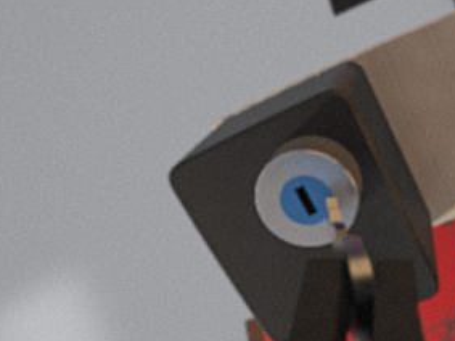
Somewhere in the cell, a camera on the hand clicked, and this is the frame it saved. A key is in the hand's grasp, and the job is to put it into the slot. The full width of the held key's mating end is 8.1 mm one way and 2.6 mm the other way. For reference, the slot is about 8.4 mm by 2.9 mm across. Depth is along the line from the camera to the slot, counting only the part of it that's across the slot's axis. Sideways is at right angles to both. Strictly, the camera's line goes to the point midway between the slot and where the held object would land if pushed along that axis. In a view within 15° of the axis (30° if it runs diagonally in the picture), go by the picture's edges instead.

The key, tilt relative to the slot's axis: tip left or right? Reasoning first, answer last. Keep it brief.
Tip at [330, 206]
30 mm back along its center line: [350, 272]
If it were straight, that would be at [313, 267]
The difference has a component of 36.5 px right
At about 4.88 px/mm, that's 36.5 / 4.88 = 7.5 mm
Its rear end leans asin(7.5 / 30) = 14° that way, so its tip points left
So: Left

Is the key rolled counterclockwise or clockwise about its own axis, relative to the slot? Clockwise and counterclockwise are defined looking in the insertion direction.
Clockwise

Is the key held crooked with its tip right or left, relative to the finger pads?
Left

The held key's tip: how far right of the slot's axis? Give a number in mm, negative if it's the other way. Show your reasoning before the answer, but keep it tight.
Tip at [330, 206], slot at [306, 200]
Gap along the axis ≈ 1.5 mm
Pushed straight in, it lands at [330, 204]
Its miss has a component of 24.6 px right
Scale that way ≈ 3.88 px/mm
Offset = 24.6 / 3.88 = 6.3 mm
So: 6.3
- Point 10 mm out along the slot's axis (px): [299, 217]
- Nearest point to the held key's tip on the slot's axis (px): [305, 203]
